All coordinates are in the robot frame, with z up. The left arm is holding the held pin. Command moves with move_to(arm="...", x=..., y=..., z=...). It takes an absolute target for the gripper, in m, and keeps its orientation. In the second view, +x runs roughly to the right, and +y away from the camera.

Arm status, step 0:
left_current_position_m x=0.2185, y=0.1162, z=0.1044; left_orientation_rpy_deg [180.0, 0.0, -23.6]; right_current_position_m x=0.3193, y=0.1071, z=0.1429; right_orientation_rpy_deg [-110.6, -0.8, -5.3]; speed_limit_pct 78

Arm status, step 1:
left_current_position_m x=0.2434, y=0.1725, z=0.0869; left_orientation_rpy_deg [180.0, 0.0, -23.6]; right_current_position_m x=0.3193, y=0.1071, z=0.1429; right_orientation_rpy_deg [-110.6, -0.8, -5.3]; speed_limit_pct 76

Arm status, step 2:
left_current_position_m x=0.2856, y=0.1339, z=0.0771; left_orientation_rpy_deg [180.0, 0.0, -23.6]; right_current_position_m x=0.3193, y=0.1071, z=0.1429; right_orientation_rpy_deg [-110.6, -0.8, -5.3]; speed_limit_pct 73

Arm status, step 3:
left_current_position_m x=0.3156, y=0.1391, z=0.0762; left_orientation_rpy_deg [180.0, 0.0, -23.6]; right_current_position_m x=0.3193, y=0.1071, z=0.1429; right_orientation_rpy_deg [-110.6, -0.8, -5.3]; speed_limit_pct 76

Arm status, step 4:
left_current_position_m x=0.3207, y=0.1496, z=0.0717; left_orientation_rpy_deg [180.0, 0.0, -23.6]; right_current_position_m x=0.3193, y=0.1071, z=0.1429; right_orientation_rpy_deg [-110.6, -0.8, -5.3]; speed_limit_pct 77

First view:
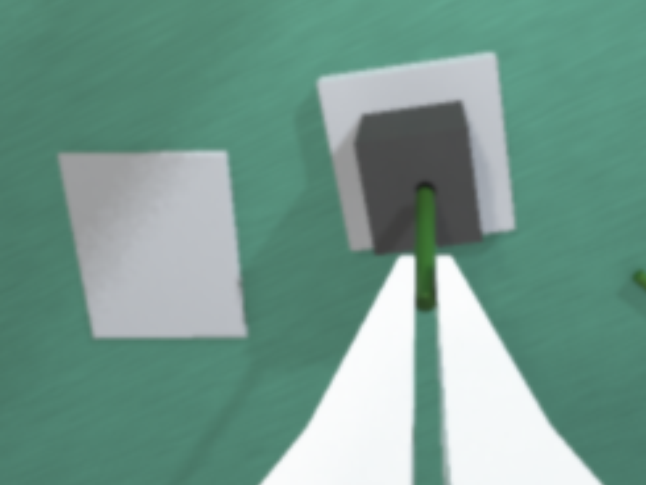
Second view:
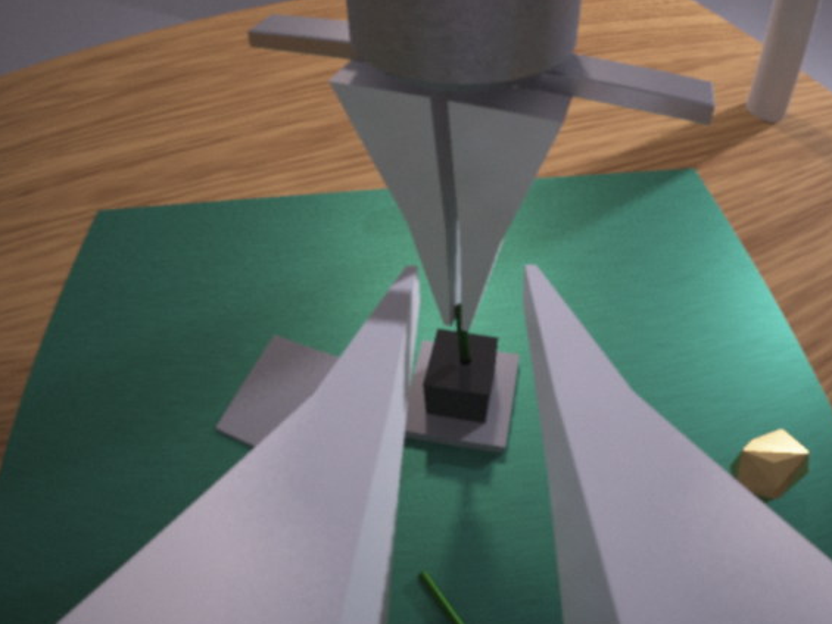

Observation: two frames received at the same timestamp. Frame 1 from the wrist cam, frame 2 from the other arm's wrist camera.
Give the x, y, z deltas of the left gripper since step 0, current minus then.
x=0.1022, y=0.0334, z=-0.0327
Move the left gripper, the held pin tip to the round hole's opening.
move_to(arm="left", x=0.3208, y=0.1494, z=0.0688)
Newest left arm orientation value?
[180.0, 0.0, -23.6]
